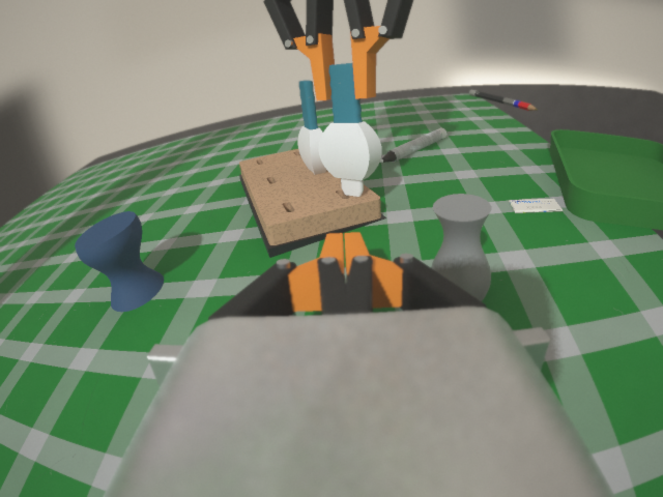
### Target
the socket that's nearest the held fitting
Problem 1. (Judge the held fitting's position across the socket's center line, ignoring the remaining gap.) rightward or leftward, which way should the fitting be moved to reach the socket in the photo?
leftward

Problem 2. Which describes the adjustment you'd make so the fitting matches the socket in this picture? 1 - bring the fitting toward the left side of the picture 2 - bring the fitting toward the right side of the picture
1

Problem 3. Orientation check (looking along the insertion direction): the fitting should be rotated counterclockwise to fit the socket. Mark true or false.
False

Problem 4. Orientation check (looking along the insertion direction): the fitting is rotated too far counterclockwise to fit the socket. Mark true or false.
True

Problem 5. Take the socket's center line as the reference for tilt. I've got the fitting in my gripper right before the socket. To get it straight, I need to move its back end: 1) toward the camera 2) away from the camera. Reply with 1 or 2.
1

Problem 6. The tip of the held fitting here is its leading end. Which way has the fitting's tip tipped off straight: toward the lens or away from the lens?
Toward the lens, by 4.8°.

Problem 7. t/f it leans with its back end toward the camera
false

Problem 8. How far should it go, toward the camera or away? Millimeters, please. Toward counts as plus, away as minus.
-3.3 mm
